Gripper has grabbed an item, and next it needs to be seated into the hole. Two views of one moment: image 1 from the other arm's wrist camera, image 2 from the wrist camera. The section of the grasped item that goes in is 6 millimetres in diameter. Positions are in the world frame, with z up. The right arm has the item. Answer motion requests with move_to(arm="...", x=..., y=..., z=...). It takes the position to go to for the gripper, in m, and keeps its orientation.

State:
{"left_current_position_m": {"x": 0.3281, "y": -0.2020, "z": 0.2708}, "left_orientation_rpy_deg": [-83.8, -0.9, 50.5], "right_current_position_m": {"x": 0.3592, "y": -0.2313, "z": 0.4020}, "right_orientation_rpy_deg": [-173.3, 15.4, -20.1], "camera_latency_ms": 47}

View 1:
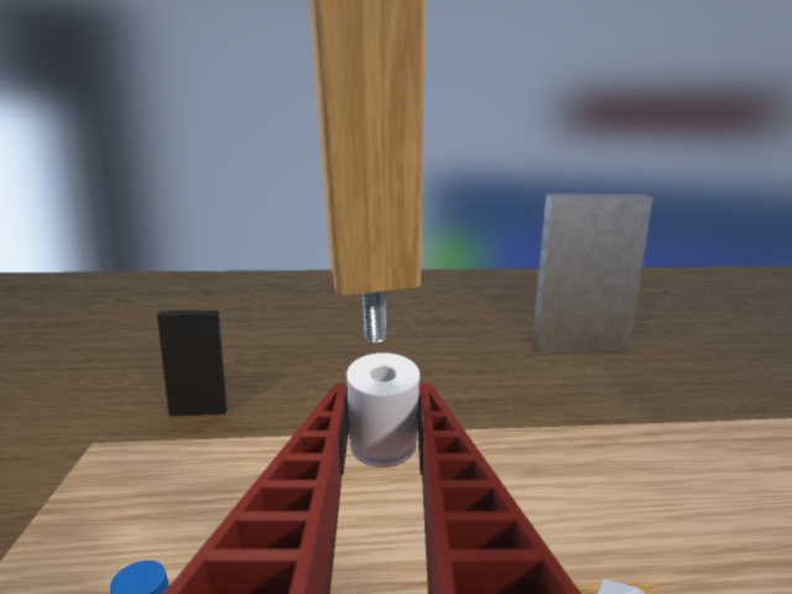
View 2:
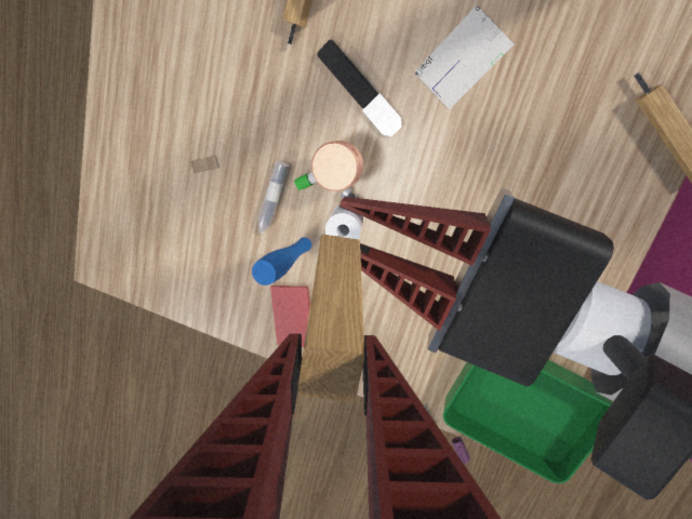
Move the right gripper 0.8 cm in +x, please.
move_to(arm="right", x=0.3672, y=-0.2313, z=0.4020)
